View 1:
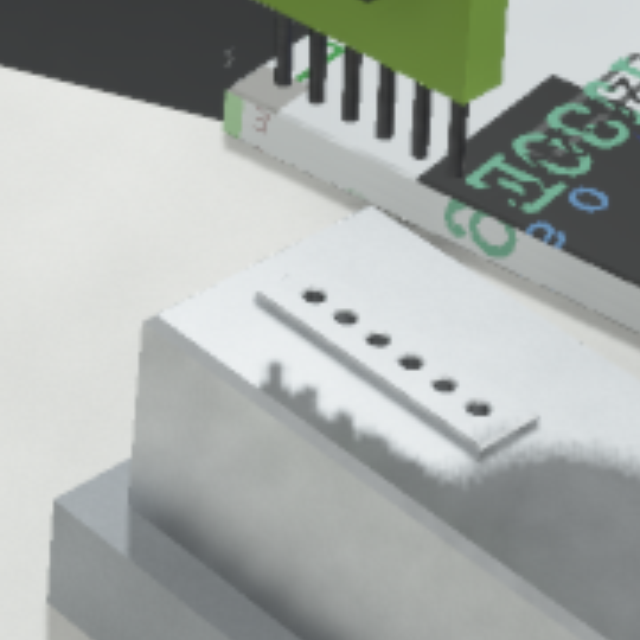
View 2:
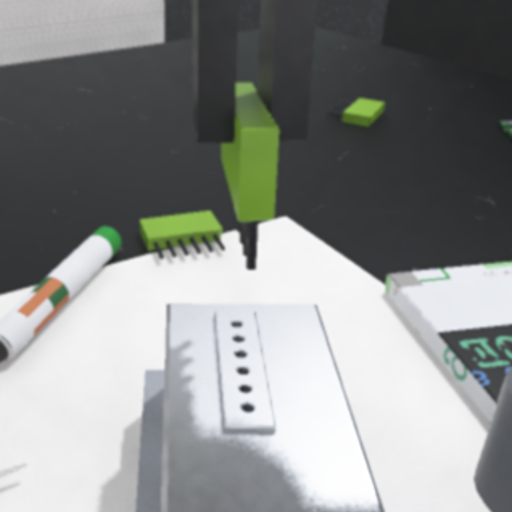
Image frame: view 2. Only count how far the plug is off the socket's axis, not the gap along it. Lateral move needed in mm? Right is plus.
1 mm
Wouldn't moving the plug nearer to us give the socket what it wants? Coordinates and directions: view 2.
Yes
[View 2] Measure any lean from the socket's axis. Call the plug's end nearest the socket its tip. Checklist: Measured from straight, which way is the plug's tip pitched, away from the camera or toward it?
The tip is pitched 3° toward the camera.
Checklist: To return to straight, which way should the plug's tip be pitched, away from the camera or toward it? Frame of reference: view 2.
The tip should be pitched 3° away from the camera.
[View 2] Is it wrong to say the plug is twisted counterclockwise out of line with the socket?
No
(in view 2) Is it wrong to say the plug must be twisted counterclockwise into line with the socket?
Yes
